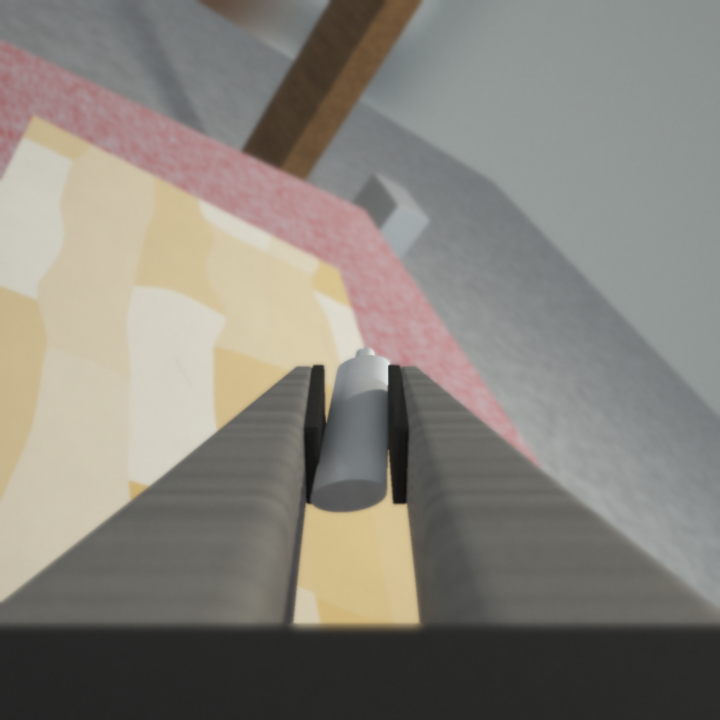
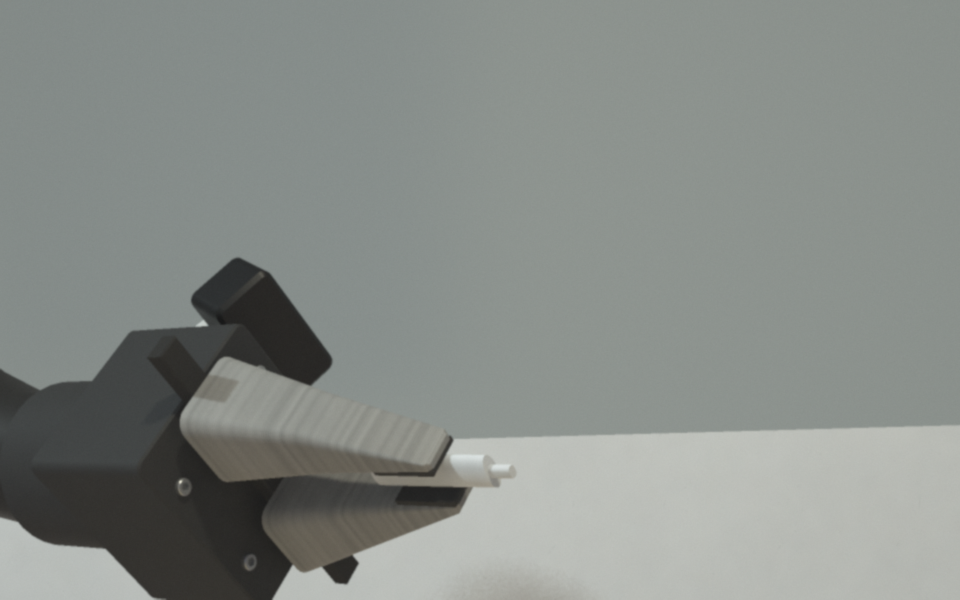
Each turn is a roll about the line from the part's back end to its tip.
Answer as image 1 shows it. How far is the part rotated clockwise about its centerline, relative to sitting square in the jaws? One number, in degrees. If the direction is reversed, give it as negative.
-11
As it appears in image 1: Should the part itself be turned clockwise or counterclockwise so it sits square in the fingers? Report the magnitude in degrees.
11 degrees clockwise
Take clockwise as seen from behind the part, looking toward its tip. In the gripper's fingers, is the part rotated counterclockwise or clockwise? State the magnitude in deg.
11 degrees counterclockwise
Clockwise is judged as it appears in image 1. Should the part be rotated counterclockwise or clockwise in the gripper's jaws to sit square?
clockwise
